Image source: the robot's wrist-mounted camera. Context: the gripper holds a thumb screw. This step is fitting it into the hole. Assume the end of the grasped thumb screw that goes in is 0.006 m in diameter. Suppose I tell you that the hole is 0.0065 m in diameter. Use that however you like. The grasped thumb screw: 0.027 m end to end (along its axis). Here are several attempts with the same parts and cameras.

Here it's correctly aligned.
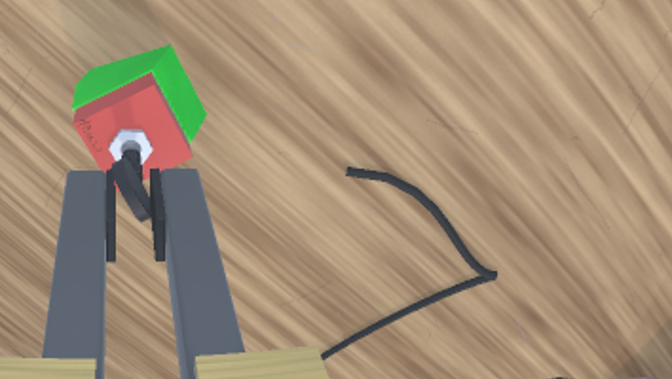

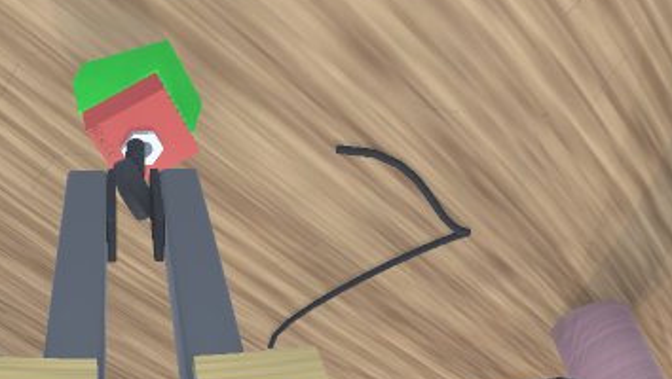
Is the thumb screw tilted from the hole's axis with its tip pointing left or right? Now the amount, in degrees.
12° right
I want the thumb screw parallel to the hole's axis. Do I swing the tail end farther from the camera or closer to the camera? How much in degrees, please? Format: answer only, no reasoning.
1° closer
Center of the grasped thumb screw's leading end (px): (135, 145)
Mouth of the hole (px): (142, 150)

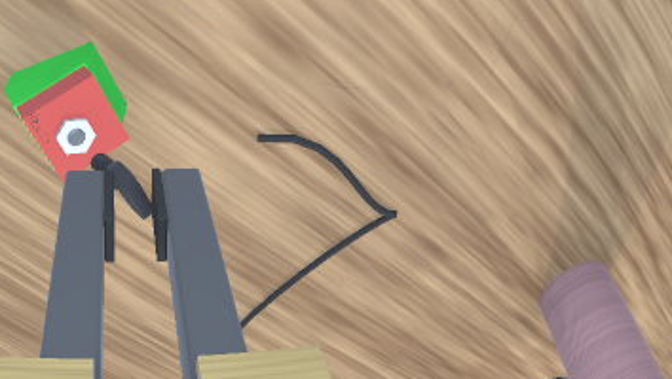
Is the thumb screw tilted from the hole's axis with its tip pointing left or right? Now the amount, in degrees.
8° left
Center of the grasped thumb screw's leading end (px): (98, 161)
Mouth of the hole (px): (76, 137)
